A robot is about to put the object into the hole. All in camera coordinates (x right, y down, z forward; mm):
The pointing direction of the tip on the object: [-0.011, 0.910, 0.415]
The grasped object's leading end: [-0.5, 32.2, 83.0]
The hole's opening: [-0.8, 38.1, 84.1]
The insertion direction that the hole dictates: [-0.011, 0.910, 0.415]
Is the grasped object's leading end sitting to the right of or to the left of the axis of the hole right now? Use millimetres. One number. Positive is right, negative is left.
0

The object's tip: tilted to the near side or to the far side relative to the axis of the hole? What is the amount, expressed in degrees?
0 degrees

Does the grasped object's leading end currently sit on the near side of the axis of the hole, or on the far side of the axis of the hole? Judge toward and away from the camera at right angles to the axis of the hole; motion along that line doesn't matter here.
Far side
